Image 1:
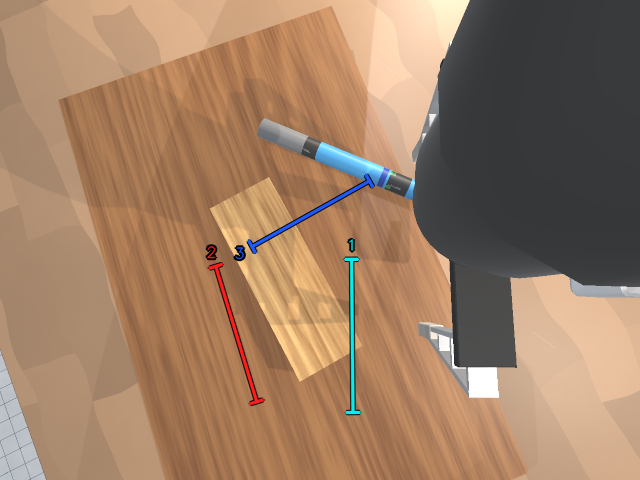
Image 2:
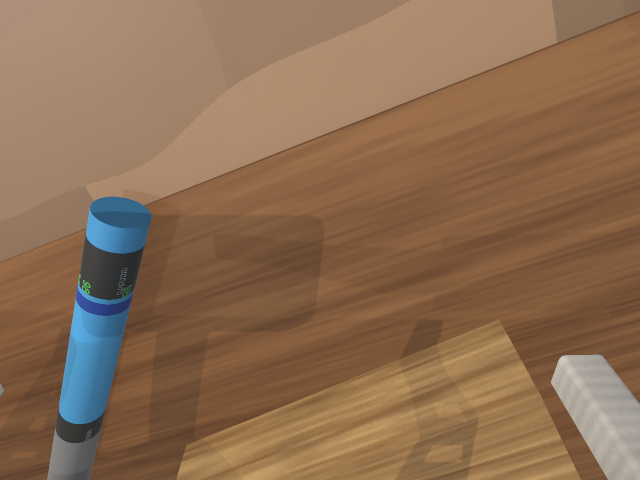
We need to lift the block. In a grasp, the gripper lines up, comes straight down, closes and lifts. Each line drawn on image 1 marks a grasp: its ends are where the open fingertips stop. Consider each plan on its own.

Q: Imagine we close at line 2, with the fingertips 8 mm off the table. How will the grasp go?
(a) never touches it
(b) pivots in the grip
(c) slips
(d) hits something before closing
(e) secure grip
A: a

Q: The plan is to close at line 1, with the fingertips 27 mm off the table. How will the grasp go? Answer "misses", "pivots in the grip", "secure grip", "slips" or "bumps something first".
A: slips

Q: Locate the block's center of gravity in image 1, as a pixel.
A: (286, 276)
